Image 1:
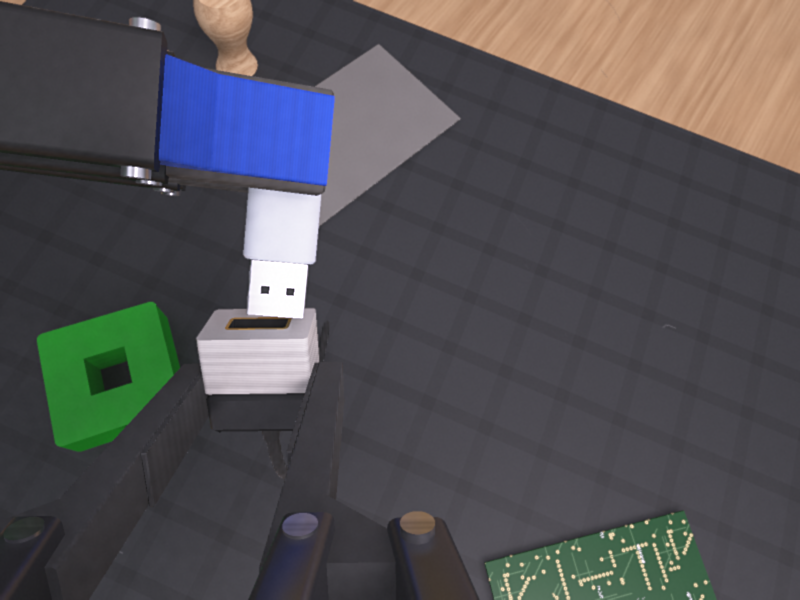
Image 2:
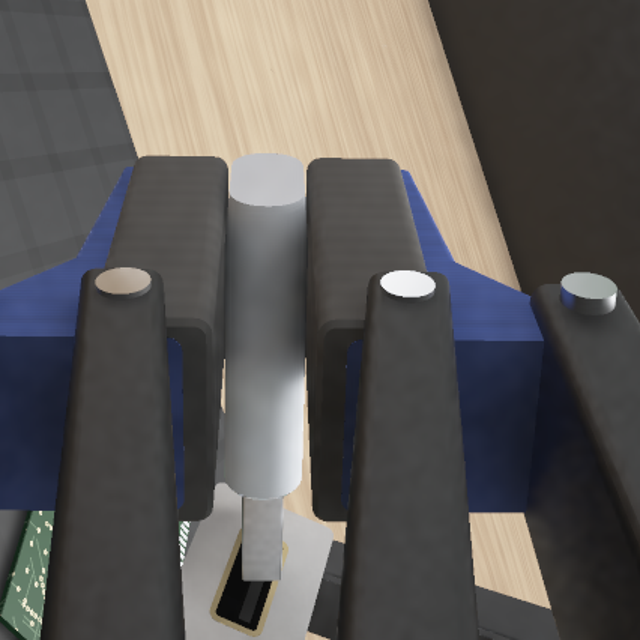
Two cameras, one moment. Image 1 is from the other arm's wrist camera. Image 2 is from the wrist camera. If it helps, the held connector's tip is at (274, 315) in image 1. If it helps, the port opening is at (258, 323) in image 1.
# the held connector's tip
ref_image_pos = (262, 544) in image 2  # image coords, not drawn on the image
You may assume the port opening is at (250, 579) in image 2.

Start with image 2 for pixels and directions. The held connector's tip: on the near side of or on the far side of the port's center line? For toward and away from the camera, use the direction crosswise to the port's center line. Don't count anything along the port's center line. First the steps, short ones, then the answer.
Image 2: tip at (262, 544), port at (250, 579)
Image 1: tip at (274, 315), port at (258, 323)
Let g be the gap along the axis, d the offset away from image 2's camera, and s the offset to the right in image 2
s ≈ -0.3 mm
In image 2 it looks 3.9 mm out along the axis: 0.63 g + 0.77 d = 3.9
In image 1 it looks 1.3 mm out along the axis: 0.91 g - 0.13 d - 0.4 s = 1.3
Solving: g = 1.8 mm, d = 3.6 mm
Answer: Far side
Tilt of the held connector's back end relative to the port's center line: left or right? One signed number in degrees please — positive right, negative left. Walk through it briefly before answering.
Tip at (262, 544)
30 mm back along its center line: (265, 318)
If it were straight, that would be at (342, 360)
The difference has a component of 88.5 px left
At about 9.47 px/mm, that's 88.5 / 9.47 = 9.3 mm
Its back end leans asin(9.3 / 30) = 18° that way, so its tip points right
Answer: -18
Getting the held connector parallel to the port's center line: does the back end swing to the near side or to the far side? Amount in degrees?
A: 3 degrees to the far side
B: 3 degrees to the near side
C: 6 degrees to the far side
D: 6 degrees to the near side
D
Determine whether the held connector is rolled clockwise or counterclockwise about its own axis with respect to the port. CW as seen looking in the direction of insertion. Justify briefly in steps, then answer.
Across its tip, its midline runs from (242, 544) to (281, 544)
Matched to the port, that would run from (243, 541) to (280, 548)
So it's rolled about 14° counterclockwise
Answer: Counterclockwise
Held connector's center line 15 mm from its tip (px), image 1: (280, 247)
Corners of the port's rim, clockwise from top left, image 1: (233, 319), (289, 318), (285, 327), (227, 328)
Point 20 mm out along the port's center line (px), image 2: (301, 461)
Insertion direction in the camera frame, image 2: [-0.29, 0.82, 0.49]
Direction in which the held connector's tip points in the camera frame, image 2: [-0.02, 0.94, 0.34]
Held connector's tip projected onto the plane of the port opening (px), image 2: (258, 554)
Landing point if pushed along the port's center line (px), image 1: (275, 322)
